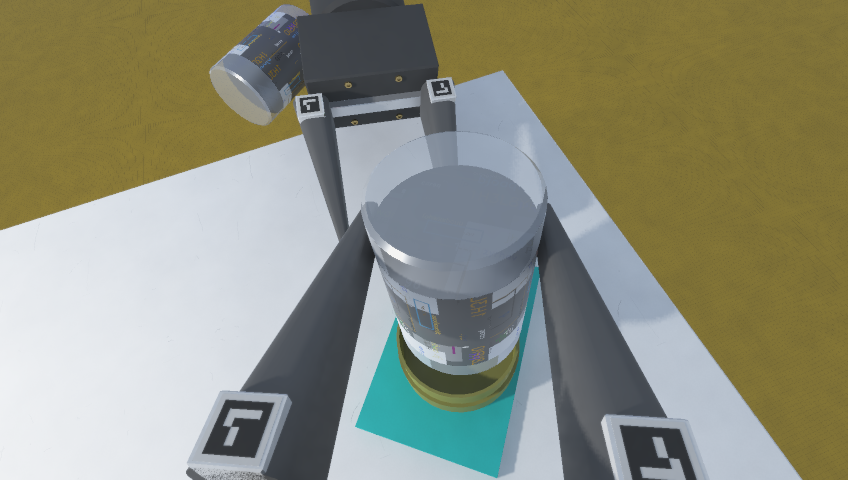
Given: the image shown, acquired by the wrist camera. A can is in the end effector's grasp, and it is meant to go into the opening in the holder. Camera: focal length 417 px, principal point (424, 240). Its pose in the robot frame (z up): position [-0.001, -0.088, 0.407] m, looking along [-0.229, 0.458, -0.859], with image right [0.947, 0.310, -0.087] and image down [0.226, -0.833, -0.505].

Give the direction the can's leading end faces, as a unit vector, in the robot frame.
[0.04, -0.09, -1.00]

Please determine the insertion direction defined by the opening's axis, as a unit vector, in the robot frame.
[0.00, 0.00, -1.00]

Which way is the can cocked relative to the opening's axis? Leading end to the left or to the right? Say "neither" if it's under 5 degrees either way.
neither

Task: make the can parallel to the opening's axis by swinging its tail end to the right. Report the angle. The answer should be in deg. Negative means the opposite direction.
1

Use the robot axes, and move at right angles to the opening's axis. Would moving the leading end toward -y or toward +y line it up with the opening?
-y

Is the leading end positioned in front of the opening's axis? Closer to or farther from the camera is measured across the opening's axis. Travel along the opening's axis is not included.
no

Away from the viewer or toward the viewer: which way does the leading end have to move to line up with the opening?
toward

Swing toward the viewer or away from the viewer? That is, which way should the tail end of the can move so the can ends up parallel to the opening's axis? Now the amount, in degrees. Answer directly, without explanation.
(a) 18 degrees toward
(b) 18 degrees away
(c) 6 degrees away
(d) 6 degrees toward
d

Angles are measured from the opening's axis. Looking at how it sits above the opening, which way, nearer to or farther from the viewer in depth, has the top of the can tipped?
Away from the viewer
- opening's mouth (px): (457, 333)
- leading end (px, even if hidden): (460, 316)
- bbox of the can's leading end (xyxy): [404, 268, 517, 372]
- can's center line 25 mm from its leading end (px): (458, 294)
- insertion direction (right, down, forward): [0.09, 0.50, 0.86]
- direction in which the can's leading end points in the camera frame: [0.10, 0.59, 0.80]
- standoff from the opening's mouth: 20.2 mm
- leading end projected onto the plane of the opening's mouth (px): (460, 328)
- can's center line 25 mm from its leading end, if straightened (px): (459, 298)
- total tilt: 6 degrees
